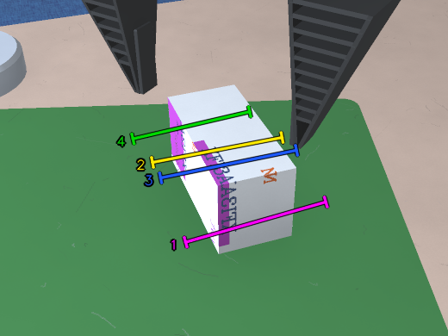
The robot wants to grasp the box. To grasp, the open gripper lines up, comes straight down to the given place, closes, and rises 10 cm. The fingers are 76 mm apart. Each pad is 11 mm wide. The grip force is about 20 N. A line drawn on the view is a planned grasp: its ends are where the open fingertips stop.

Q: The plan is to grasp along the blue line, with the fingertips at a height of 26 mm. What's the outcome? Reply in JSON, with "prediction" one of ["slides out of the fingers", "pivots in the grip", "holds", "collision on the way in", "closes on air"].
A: {"prediction": "holds"}
